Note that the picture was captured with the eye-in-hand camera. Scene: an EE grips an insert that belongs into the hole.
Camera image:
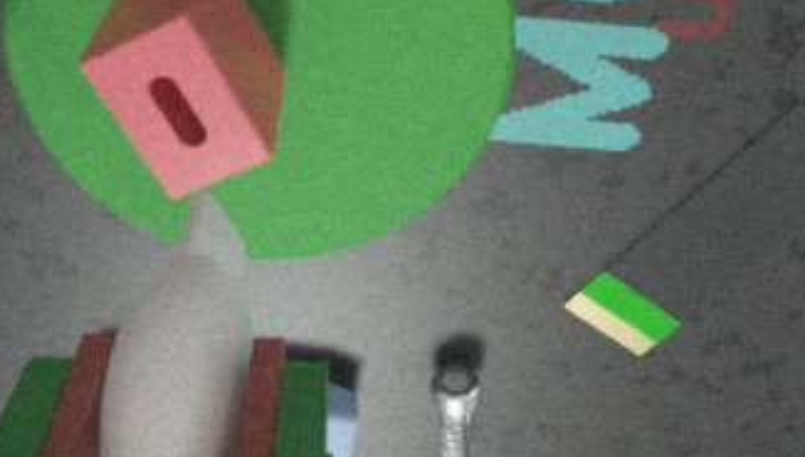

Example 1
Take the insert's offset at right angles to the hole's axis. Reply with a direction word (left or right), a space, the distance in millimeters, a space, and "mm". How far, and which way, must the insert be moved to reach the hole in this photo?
left 7 mm
